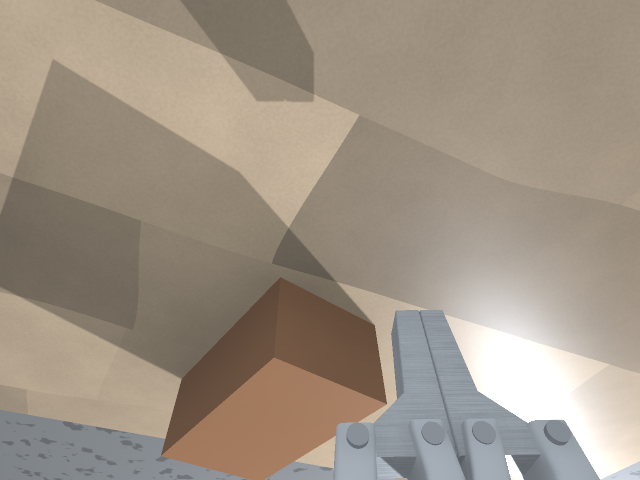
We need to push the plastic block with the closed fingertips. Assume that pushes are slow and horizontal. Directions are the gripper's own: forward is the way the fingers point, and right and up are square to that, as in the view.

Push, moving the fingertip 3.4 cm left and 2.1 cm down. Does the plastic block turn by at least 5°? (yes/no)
yes
